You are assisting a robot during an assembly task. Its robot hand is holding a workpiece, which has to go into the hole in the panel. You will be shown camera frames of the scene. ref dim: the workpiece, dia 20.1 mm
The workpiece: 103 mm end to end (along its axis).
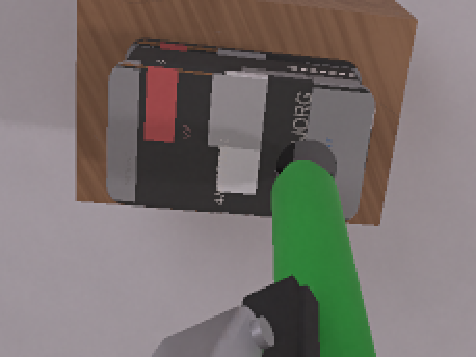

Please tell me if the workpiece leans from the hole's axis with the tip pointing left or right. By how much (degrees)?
1 deg right
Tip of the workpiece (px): [302, 178]
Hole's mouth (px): [306, 168]
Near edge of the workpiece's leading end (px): [299, 159]
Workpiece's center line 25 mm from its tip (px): [307, 214]
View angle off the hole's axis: 23 deg
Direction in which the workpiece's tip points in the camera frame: [-0.07, -0.41, 0.91]
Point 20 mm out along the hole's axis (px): [311, 193]
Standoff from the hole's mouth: 11 mm
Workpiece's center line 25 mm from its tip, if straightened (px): [308, 212]
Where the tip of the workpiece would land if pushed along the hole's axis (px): [300, 164]
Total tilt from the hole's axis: 2 deg
